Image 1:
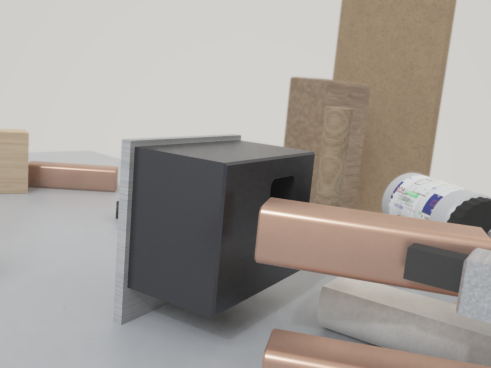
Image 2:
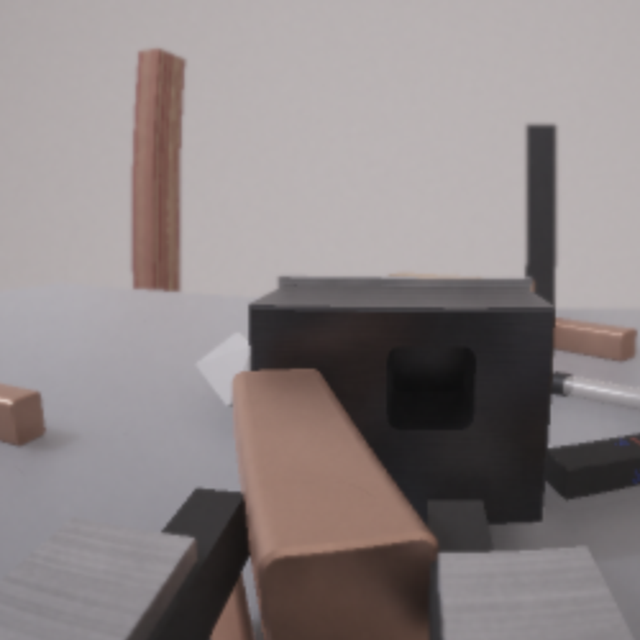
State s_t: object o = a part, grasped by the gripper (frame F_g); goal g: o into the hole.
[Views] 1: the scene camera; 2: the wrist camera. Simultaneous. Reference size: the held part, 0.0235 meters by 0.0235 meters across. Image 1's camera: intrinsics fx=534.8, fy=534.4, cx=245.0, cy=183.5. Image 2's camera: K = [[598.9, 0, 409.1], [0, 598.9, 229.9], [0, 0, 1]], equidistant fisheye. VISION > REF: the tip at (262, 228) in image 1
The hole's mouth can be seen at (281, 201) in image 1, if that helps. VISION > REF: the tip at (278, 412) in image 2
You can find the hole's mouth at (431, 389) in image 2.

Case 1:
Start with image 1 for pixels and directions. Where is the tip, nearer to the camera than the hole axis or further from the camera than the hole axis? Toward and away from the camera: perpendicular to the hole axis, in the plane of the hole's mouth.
Nearer

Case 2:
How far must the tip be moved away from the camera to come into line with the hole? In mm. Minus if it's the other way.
37

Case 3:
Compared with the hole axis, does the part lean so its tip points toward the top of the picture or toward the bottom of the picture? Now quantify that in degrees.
4.3 deg down

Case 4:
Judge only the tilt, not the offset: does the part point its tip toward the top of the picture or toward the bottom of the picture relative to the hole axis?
Down

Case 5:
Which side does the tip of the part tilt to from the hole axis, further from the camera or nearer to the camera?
Nearer

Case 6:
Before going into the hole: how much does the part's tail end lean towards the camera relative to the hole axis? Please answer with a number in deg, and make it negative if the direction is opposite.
-18.4
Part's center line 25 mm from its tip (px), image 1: (323, 238)
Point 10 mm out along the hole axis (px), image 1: (299, 205)
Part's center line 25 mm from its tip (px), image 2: (290, 449)
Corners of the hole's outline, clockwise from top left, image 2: (387, 346), (476, 346), (473, 429), (387, 429)
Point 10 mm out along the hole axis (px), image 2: (432, 400)
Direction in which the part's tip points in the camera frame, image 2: [-0.31, -0.04, 0.95]
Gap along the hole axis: 13 mm
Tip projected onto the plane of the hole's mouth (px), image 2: (288, 397)
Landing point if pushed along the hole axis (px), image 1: (236, 222)

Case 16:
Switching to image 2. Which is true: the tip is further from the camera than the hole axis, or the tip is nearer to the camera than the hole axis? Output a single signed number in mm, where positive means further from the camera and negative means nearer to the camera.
15

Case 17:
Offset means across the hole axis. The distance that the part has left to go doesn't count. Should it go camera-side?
Yes.
